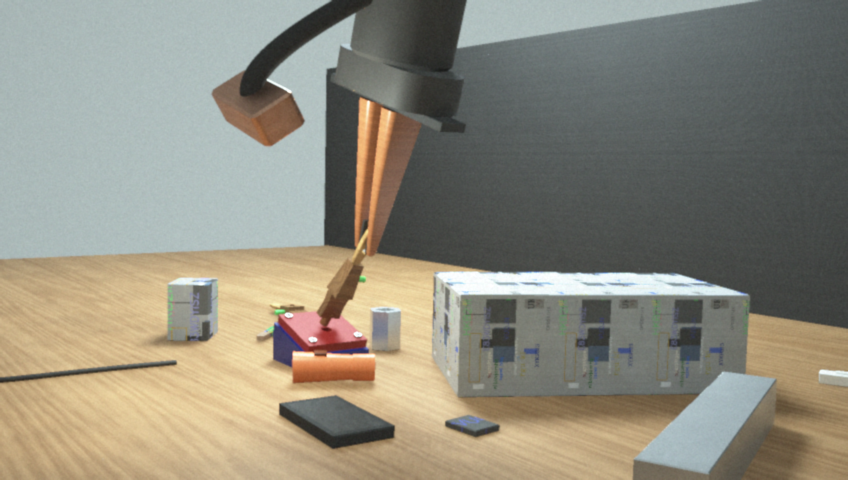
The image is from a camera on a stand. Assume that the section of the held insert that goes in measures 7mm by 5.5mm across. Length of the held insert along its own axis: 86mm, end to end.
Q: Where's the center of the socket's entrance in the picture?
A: [326, 328]
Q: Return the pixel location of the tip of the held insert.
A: [323, 323]
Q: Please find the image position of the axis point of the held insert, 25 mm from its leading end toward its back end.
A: [337, 296]
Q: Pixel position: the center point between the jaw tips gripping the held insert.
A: [364, 251]
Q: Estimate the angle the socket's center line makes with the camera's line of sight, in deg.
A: 64.2
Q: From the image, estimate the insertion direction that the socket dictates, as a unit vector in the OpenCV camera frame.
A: [-0.20, 0.93, 0.32]
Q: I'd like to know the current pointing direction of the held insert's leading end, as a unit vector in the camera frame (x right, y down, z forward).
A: [-0.46, 0.83, 0.32]
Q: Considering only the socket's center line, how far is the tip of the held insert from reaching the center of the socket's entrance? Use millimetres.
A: 1.9 mm
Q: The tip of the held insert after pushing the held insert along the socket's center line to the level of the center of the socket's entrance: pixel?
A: [323, 326]
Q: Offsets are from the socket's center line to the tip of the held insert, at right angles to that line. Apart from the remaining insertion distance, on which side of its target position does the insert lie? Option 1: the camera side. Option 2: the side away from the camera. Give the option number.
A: 2
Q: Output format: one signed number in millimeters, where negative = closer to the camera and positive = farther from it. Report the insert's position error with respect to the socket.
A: 3.8
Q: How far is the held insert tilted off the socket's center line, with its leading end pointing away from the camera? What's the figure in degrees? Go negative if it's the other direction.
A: 2.5
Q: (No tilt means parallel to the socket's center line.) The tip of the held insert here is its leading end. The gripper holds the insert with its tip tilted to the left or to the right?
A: The tip is tilted to the left.
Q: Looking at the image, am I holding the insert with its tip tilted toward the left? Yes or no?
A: Yes
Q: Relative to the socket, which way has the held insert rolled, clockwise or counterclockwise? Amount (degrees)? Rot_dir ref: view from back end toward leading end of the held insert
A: Unclear from this view: probably between 19.0° clockwise and 31.0° counterclockwise. A closer look or another angle would help.
